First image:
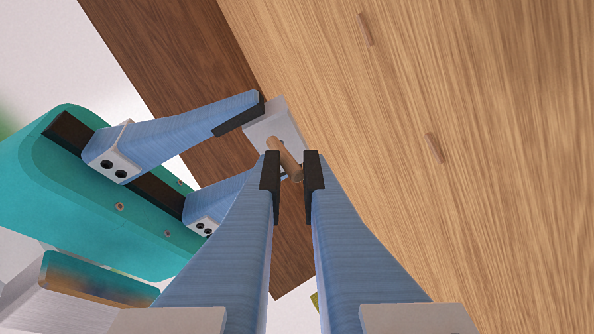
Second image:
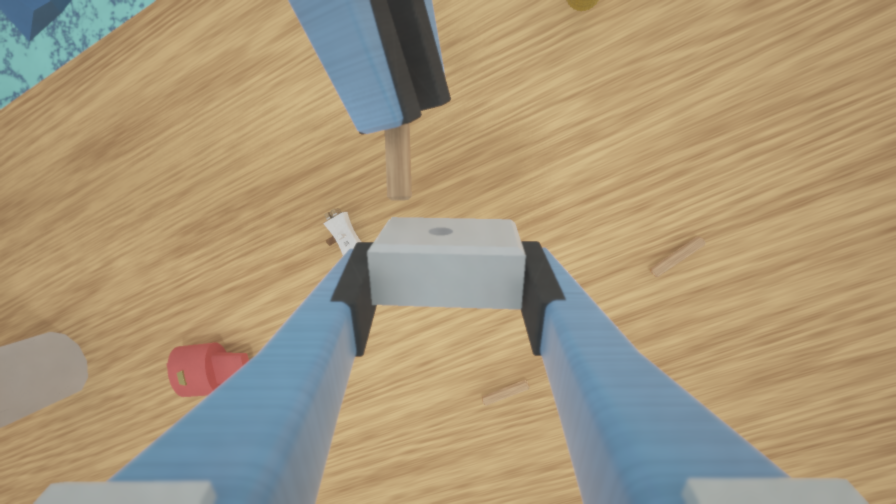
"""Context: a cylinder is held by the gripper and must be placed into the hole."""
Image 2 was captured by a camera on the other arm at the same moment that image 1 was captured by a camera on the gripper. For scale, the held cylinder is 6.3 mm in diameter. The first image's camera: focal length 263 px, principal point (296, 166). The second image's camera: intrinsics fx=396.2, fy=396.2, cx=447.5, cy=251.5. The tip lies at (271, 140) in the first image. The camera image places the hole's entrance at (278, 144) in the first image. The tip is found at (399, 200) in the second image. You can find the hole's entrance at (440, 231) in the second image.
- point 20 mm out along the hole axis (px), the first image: (285, 170)
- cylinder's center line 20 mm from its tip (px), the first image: (287, 162)
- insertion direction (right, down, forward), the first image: [-0.22, -0.66, 0.72]
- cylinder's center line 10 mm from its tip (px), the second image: (398, 160)
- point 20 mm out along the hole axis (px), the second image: (440, 154)
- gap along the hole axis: 8.3 mm
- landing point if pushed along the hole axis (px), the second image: (401, 230)
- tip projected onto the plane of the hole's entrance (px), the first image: (268, 130)
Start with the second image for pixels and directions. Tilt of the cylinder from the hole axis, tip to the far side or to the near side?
near side
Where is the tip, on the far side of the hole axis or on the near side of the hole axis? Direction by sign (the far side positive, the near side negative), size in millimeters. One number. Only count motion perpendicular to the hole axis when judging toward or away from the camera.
1.0
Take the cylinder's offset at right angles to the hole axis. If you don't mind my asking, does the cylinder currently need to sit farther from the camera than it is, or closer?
closer
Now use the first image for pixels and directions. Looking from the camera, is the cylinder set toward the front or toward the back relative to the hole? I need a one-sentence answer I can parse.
It is set toward the front.
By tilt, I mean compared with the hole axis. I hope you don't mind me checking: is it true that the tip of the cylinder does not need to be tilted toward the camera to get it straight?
No
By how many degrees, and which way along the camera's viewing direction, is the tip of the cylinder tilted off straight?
5° away from the camera
